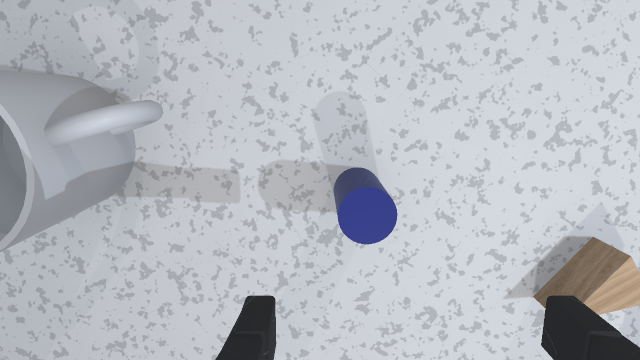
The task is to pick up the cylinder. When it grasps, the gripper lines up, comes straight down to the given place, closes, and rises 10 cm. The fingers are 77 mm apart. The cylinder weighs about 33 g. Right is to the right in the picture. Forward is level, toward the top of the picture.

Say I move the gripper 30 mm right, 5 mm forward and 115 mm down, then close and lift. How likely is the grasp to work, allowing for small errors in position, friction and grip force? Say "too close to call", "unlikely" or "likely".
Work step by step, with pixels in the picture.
Open fingertips: (349, 203) and (487, 203)
Their height above the table: 25 mm
Way in: a finger hits the cylinder at (340, 203).
Answer: unlikely

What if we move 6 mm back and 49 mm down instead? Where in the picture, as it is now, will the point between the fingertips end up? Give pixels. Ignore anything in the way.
(382, 270)

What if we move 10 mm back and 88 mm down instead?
(370, 246)

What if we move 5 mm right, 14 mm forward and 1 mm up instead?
(431, 279)

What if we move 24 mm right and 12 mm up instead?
(512, 346)

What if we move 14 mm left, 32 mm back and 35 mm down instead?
(350, 347)

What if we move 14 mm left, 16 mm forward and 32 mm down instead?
(351, 232)

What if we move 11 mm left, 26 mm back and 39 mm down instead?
(358, 328)
